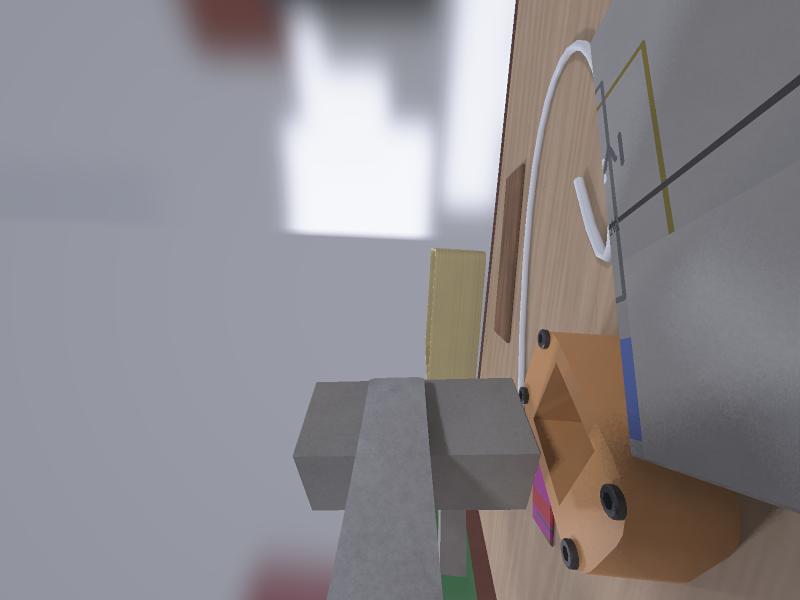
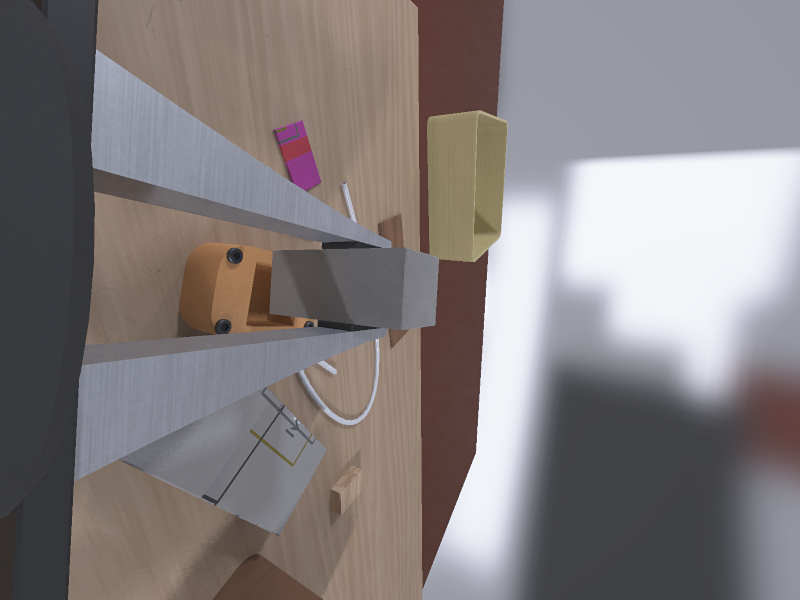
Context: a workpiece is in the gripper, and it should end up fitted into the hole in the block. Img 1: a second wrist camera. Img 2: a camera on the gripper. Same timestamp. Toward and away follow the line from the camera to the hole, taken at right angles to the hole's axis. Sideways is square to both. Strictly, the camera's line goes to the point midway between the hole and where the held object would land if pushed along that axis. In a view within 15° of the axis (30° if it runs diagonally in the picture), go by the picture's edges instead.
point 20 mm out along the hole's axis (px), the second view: [308, 302]
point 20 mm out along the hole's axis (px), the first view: [489, 426]
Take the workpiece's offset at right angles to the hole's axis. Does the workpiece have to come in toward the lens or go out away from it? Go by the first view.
in
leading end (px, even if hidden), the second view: [294, 283]
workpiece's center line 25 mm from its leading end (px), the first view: [439, 441]
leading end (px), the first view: [519, 440]
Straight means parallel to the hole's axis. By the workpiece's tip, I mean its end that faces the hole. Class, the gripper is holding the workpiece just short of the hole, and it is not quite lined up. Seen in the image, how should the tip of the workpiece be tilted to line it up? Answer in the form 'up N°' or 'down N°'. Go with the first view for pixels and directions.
down 5°
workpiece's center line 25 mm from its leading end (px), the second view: [336, 285]
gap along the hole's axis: 9 mm
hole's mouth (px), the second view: [276, 296]
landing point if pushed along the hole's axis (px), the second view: [280, 281]
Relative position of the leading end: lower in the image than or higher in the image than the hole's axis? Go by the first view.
lower
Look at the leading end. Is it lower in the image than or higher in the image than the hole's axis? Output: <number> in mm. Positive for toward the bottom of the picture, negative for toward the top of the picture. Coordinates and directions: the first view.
3
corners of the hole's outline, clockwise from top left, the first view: [556, 362], [594, 451], [559, 506], [533, 418]
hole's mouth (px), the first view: [557, 431]
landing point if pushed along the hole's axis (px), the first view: [550, 443]
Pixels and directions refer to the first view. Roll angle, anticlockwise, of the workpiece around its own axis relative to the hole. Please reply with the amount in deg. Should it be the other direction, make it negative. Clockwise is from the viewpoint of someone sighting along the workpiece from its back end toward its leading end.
4
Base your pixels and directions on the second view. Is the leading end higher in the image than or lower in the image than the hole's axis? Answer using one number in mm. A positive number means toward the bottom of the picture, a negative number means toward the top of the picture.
-7
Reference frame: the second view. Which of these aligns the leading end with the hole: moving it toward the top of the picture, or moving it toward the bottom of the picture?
down
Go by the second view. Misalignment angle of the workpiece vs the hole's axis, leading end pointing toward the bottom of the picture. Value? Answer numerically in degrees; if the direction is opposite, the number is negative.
4
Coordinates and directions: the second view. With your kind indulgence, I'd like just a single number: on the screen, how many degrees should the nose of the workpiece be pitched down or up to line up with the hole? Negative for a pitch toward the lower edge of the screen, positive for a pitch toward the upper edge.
+4°
